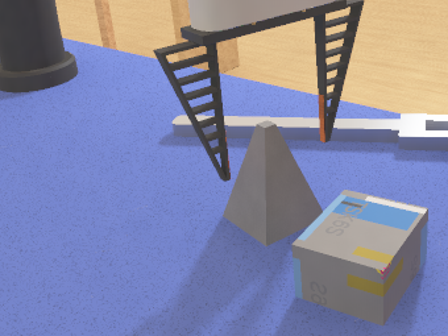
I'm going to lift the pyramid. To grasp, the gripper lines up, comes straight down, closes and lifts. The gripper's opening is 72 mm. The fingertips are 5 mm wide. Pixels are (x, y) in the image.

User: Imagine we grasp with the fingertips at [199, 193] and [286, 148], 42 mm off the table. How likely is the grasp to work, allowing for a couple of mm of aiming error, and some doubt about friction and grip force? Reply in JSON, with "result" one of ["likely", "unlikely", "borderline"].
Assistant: {"result": "likely"}
